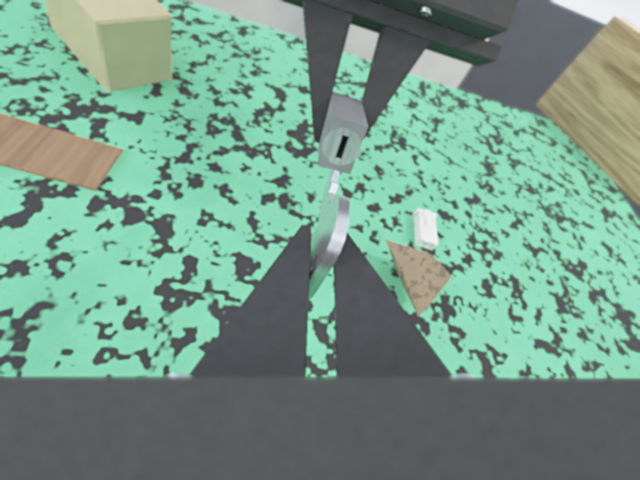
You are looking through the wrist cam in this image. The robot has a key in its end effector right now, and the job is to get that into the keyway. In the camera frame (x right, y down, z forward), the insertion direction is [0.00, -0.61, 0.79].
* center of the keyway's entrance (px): (342, 147)
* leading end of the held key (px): (332, 173)
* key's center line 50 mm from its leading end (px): (318, 273)
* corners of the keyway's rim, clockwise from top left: (342, 134), (349, 136), (341, 158), (335, 157)
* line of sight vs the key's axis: 26 degrees
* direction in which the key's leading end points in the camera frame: [0.08, -0.59, 0.80]
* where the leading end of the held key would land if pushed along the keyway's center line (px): (331, 152)
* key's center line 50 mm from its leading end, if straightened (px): (337, 277)
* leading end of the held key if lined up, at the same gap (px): (344, 168)

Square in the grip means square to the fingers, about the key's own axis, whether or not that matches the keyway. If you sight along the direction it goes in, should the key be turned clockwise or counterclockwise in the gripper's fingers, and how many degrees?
Counterclockwise, 24 degrees

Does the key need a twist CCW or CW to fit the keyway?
It needs a 9° twist CCW.

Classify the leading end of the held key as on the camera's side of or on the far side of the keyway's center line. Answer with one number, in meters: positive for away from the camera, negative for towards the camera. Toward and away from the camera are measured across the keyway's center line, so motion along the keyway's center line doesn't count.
0.0017

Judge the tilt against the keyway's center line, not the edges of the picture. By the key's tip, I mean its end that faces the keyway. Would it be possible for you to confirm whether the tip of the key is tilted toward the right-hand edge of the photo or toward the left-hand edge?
It is tilted toward the right-hand edge.

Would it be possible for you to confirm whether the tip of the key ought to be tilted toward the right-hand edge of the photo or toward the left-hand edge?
It ought to be tilted toward the left-hand edge.

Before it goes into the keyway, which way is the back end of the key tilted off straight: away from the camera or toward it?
The back end is tilted 2° toward the camera.

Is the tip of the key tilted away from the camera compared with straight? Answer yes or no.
yes
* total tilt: 5 degrees
